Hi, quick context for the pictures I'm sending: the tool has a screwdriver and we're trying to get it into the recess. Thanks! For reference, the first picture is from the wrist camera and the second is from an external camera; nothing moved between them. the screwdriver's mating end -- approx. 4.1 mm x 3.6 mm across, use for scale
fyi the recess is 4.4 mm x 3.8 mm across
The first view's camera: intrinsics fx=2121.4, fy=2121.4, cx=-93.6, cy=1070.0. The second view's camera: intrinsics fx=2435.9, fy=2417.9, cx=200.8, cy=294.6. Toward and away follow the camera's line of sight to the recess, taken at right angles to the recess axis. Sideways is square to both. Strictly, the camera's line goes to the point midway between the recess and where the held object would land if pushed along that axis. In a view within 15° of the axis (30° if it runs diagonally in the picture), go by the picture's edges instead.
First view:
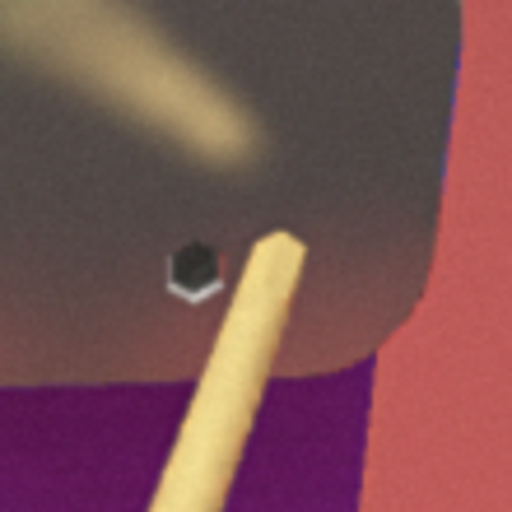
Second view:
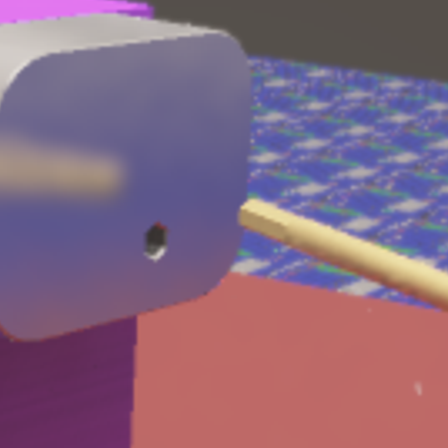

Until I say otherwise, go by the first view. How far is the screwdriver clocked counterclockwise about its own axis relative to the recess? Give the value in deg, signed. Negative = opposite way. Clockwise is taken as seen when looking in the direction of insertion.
-2
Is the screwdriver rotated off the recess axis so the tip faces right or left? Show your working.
Tip at (280, 257)
30 mm back along its center line: (211, 441)
If it were straight, that would be at (340, 430)
The difference has a component of 127.0 px left
At about 15.81 px/mm, that's 127.0 / 15.81 = 8.0 mm
Its back end leans asin(8.0 / 30) = 15° that way, so its tip points right
Answer: right
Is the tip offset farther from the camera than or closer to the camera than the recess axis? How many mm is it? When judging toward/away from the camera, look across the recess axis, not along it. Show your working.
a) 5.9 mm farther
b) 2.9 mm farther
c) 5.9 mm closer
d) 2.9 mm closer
The first view: tip at (280, 257), recess at (196, 270)
The second view: tip at (249, 213), recess at (156, 241)
Let g be the gap along the axis, d the offset away from the first view's camera, and s the offset to the right in the first view
s ≈ 6.4 mm
In the first view it looks 1.1 mm out along the axis: 0.37 g + 0.93 d - 0.04 s = 1.1
In the second view it looks 10.7 mm out along the axis: 0.79 g + 0.37 d + 0.49 s = 10.7
Solving: g = 10.9 mm, d = -2.9 mm
Answer: d
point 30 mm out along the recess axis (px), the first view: (239, 431)
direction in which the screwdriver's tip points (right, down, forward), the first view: [0.27, -0.67, 0.69]
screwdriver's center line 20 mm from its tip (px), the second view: (347, 253)
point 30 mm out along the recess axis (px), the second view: (346, 285)
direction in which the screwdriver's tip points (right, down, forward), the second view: [-0.58, -0.27, 0.77]
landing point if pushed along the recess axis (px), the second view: (182, 199)
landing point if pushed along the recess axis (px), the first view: (261, 205)
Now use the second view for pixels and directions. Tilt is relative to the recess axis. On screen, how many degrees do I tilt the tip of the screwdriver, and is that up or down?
6°, down
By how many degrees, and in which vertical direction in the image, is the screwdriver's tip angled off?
6° up
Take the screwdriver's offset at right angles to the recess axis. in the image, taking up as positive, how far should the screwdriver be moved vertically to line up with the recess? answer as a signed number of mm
-6.1 mm
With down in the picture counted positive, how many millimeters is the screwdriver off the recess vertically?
-6.1 mm
